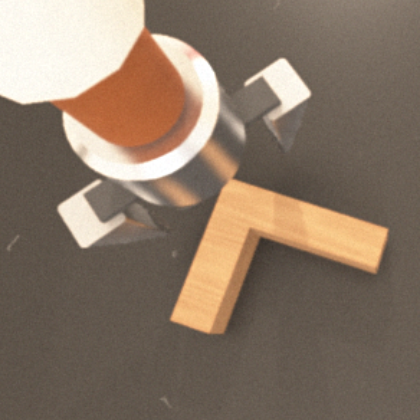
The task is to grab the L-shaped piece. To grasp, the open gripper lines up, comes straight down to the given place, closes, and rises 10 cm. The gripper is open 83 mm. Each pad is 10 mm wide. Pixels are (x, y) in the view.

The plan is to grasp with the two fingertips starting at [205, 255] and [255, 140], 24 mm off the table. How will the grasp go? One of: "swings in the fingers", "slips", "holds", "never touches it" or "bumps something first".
bumps something first
